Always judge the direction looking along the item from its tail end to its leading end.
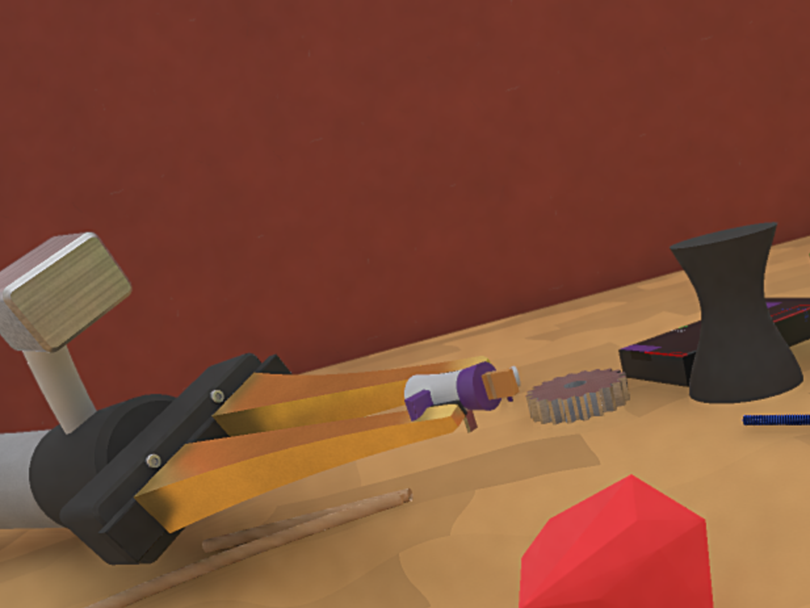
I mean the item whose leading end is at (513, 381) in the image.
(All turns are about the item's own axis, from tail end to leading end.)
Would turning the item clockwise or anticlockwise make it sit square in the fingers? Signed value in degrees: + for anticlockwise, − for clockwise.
-20
